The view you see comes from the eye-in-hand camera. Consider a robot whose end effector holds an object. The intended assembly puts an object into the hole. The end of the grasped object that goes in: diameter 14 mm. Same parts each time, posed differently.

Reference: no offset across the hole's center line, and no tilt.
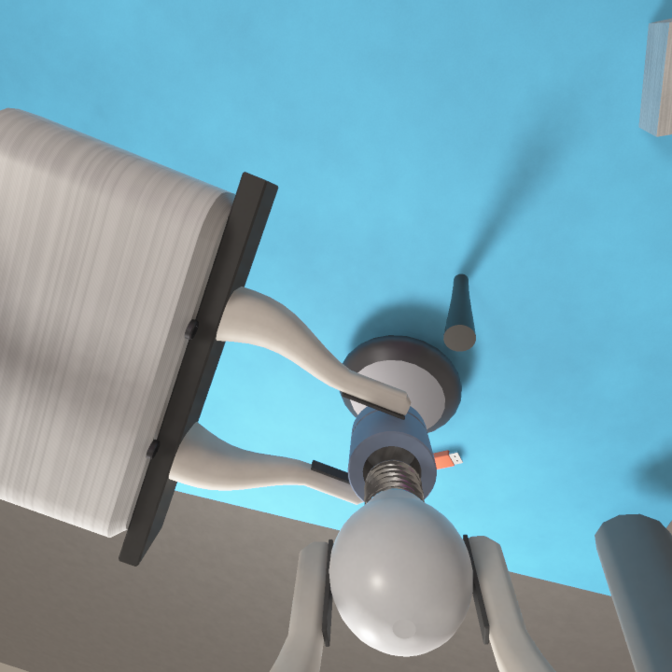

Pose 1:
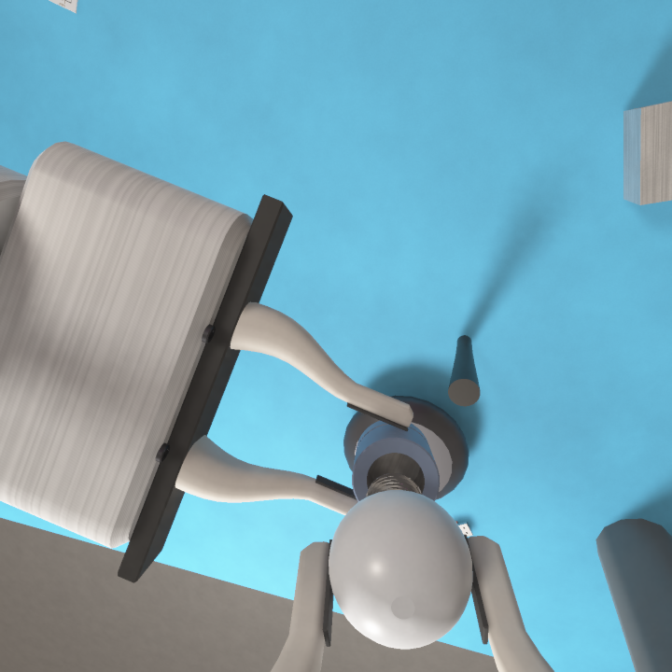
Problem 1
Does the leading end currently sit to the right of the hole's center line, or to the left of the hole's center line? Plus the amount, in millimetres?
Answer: 0.8 mm left
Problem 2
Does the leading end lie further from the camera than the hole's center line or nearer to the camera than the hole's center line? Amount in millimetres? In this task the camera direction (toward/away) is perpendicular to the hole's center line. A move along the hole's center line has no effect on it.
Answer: 2.2 mm further
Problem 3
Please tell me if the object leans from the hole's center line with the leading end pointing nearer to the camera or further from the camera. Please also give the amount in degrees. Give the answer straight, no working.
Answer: 0°
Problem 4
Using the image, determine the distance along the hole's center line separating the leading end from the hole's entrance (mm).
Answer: 6.4

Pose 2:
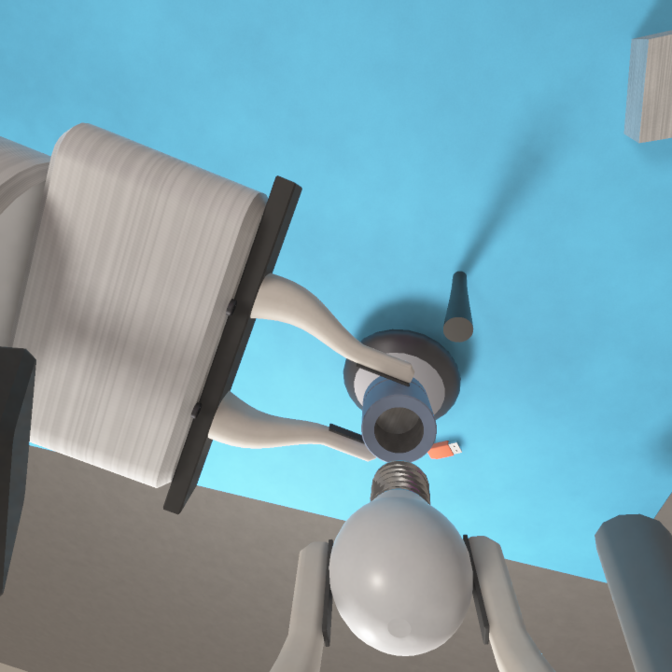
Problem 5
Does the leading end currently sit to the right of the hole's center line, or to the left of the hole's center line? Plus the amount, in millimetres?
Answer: 1.3 mm left
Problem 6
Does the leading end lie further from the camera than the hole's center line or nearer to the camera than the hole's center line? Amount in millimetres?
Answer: 1.5 mm further
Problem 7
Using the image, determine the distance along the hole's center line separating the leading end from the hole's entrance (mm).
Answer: 28.2

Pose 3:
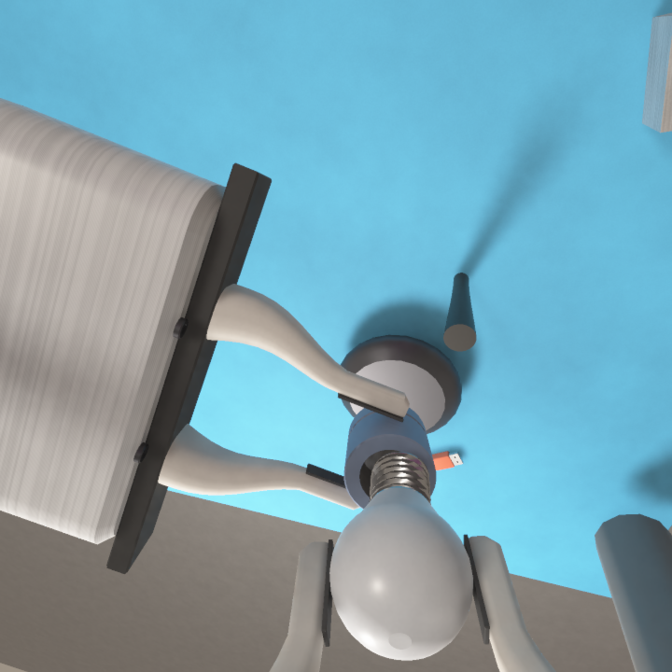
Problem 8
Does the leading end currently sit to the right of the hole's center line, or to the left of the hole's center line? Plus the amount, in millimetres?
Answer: 2.5 mm right
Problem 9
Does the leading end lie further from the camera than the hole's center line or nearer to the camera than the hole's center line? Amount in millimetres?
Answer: 1.3 mm nearer
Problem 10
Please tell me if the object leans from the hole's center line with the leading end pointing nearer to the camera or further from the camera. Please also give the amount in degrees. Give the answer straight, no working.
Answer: 7° nearer
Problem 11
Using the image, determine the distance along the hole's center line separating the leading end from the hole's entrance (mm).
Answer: 1.0

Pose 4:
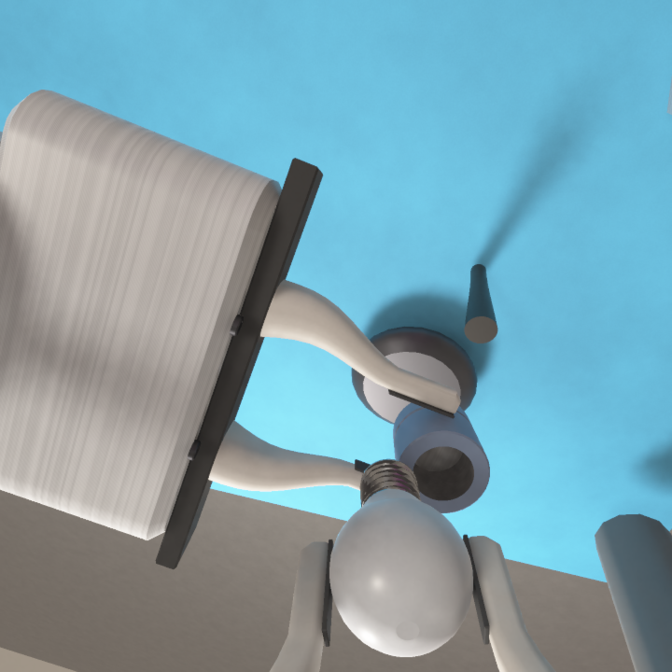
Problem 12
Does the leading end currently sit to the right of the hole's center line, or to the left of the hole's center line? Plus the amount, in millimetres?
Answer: 13.6 mm left
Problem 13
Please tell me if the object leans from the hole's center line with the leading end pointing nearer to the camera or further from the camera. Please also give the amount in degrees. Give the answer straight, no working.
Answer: 0°
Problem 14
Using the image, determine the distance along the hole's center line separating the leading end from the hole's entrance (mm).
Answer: 2.0

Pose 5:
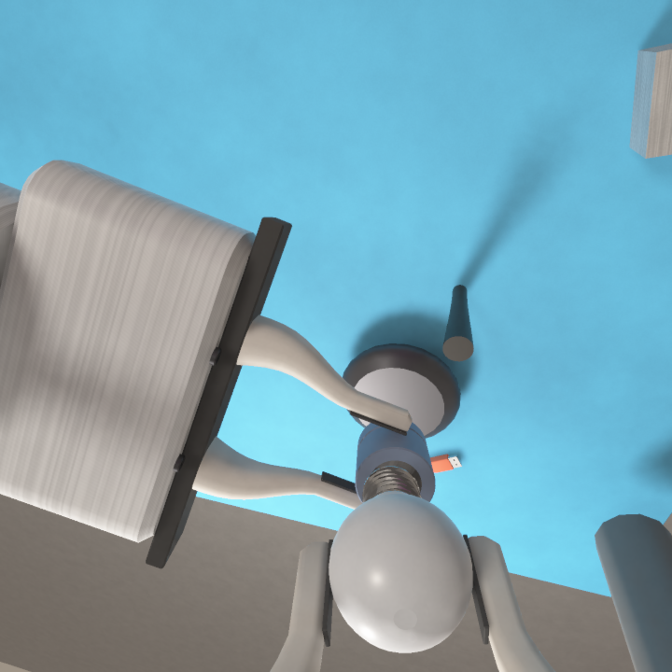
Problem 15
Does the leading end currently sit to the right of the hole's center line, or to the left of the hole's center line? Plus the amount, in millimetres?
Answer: 1.3 mm left
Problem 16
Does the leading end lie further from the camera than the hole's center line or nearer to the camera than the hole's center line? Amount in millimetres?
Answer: 7.9 mm nearer
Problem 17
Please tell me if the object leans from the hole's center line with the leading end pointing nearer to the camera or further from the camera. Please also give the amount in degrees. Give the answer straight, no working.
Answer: 5° further
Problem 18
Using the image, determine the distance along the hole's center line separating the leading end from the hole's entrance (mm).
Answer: 16.5

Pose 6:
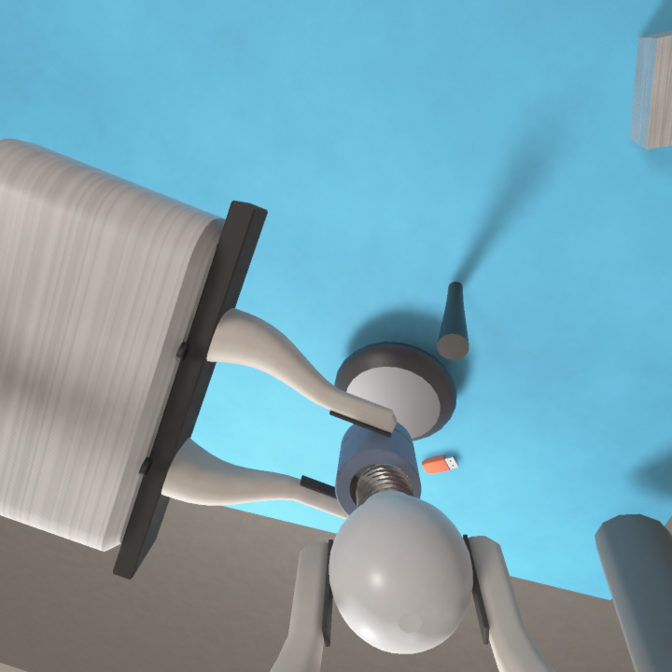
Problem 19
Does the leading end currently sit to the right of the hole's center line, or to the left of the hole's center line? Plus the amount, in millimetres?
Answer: 1.5 mm right
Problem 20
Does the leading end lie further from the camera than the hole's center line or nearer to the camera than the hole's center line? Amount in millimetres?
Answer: 4.7 mm nearer
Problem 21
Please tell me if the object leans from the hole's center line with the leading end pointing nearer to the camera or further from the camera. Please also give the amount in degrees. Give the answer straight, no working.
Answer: 3° further
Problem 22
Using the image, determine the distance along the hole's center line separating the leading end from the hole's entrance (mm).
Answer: 7.4
